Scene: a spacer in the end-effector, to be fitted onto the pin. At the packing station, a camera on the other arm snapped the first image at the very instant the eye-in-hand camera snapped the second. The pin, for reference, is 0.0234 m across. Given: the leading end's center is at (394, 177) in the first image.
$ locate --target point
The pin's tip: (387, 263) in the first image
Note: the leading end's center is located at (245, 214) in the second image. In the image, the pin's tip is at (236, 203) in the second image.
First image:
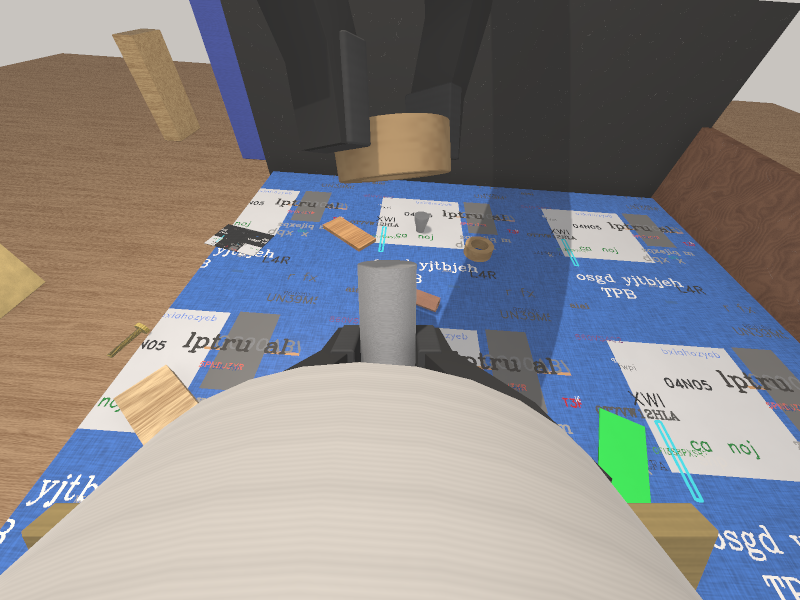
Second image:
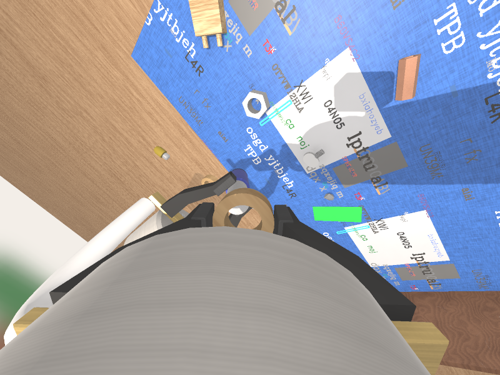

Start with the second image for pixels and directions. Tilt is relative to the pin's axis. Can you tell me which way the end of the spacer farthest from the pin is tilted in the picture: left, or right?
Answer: Left
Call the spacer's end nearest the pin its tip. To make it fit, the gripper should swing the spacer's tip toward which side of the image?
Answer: Left
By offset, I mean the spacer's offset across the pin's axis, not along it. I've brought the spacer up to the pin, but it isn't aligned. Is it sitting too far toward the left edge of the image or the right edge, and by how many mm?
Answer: The right edge, 7 mm
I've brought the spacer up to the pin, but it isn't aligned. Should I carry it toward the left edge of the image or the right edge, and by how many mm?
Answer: The left edge, 7 mm
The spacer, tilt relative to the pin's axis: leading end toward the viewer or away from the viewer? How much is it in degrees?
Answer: 1 deg away
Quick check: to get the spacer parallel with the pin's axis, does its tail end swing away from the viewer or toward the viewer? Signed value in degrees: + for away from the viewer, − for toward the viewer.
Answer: +1
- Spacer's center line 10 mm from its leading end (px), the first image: (392, 148)
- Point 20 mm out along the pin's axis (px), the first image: (386, 211)
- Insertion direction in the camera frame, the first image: [0.00, 0.96, 0.27]
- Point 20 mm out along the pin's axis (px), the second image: (236, 210)
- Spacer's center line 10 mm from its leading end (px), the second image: (243, 219)
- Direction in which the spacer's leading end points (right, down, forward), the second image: [0.07, -0.22, 0.97]
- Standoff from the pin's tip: 33 mm
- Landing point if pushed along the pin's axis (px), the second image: (244, 201)
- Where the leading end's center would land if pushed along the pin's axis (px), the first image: (395, 261)
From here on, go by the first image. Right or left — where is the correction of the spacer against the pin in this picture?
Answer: Left
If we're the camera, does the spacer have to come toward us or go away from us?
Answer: toward us
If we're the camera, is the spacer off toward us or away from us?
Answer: away from us
